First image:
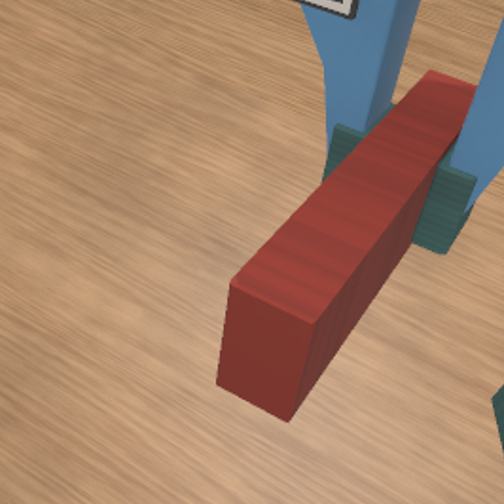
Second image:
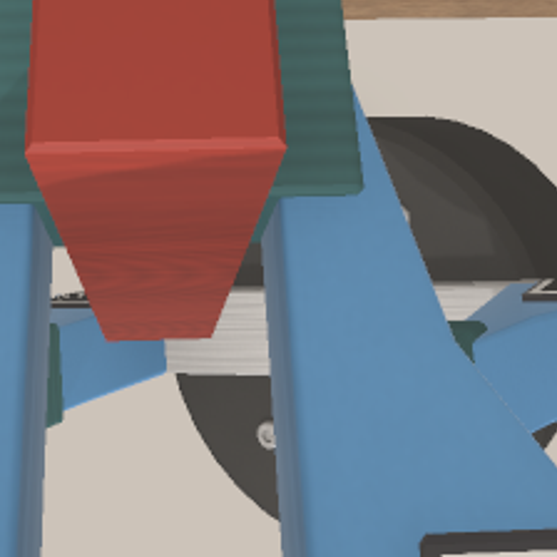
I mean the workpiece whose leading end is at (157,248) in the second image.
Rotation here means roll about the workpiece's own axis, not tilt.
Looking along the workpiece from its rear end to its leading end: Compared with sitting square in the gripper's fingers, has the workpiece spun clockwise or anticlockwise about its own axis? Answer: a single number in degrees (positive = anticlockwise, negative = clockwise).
0
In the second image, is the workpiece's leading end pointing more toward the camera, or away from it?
away
